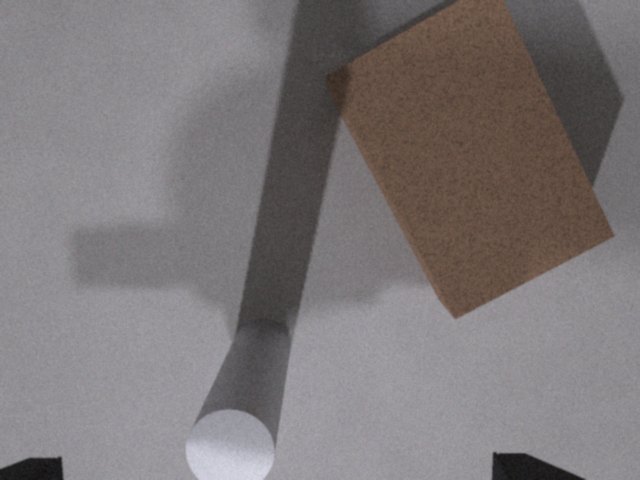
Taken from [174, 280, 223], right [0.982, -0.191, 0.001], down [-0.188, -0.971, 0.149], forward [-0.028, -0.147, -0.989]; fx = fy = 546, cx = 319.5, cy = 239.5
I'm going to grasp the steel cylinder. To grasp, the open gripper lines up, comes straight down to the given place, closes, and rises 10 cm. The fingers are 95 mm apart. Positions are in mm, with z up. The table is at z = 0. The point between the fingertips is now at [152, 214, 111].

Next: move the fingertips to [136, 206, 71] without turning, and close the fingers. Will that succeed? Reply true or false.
true

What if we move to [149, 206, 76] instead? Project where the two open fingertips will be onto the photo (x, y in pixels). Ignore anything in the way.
[116, 433] and [448, 430]

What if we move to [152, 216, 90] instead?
[98, 419] and [465, 416]

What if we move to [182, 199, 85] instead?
[230, 452] and [580, 449]

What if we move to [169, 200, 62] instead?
[200, 415] and [505, 412]
